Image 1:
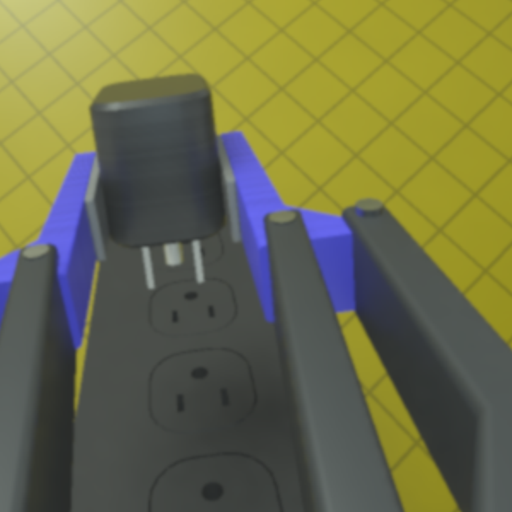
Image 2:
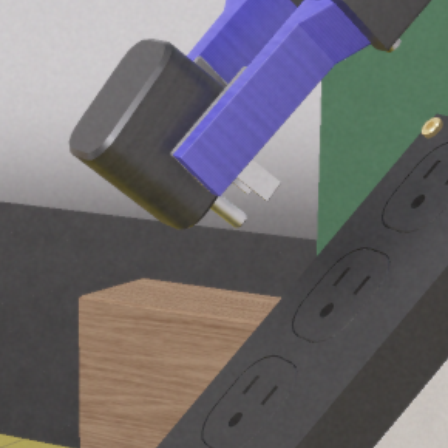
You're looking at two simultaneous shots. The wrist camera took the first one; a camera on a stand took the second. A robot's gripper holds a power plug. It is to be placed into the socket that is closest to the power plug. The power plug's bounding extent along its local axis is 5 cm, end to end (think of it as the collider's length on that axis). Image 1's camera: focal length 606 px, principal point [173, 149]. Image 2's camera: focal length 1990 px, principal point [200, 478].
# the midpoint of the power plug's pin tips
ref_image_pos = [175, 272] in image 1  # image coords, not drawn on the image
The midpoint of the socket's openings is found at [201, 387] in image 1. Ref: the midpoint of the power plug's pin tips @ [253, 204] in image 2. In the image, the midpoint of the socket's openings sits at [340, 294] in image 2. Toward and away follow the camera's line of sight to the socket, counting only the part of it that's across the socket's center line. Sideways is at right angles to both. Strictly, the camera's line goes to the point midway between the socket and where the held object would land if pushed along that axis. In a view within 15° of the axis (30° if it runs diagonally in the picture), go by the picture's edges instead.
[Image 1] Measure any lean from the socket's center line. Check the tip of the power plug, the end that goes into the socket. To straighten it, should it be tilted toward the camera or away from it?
Away from it
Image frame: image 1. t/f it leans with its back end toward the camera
false
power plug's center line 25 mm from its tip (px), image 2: [187, 151]
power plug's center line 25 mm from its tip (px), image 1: [163, 184]
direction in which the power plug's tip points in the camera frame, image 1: [0.13, 0.96, 0.25]
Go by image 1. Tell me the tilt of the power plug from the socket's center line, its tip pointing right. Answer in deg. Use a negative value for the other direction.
-1
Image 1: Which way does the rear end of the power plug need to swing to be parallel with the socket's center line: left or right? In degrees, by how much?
1 deg left
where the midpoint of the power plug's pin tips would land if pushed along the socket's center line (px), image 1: [194, 389]
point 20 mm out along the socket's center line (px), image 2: [295, 249]
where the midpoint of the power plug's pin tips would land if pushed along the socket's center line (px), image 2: [344, 294]
